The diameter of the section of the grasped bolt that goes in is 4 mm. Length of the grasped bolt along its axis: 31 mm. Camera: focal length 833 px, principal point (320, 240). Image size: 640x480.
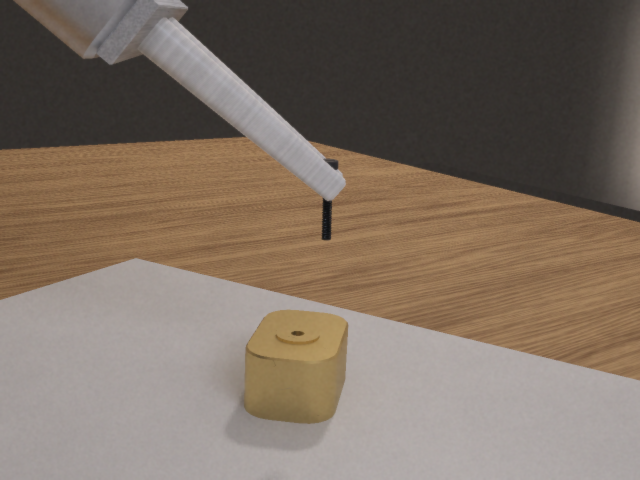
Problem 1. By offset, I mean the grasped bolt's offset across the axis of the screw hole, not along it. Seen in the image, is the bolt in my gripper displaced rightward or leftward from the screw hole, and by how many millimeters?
Rightward, 9.7 mm

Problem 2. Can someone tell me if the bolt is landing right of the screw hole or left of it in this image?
It's landing right of it.

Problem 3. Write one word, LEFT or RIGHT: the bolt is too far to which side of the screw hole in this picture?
RIGHT

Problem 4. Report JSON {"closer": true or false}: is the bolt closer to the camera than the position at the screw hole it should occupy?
{"closer": true}
